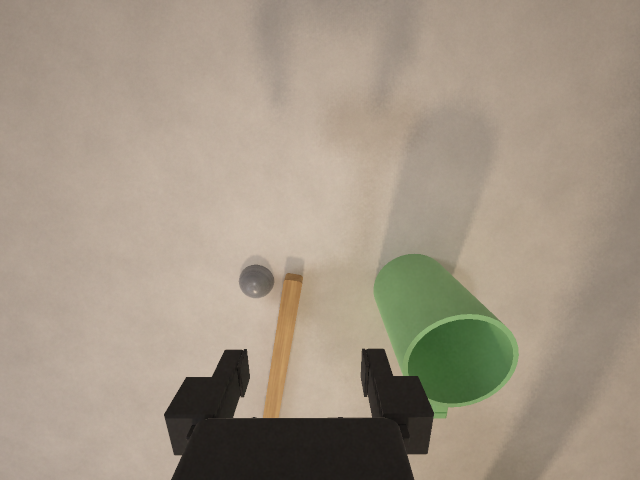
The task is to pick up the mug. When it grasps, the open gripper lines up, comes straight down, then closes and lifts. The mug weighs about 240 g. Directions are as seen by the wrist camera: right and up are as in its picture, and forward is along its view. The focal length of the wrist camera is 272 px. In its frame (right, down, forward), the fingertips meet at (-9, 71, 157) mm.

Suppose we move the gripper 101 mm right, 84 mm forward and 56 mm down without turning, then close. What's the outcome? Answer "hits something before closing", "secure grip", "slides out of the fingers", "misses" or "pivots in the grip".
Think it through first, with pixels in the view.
Open fingertips: (387, 382) and (461, 382)
Their height above the table: 60 mm
Way in: clear.
The fingers overlap it by 32 mm from their tips.
Width at the pads: 11 mm
Once gripped, the pads press on it head-on.
Weight: about 240 g
Center of mass: (426, 319), 54 mm horizontally from the middle of where it's gripped
The pads can hold that.
Answer: secure grip

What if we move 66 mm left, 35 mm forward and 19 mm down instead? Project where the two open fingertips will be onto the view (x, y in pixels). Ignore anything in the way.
(168, 368) and (260, 367)

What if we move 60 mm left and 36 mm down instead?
(145, 425) and (257, 425)

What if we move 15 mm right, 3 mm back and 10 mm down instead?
(274, 382) and (388, 381)

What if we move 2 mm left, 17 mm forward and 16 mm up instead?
(253, 325) and (354, 325)

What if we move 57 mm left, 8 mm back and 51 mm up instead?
(141, 277) and (259, 276)

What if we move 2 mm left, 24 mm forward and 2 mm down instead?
(255, 350) and (352, 349)

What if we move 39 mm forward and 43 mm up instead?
(262, 278) and (352, 278)

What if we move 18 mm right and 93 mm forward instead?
(295, 317) and (365, 316)
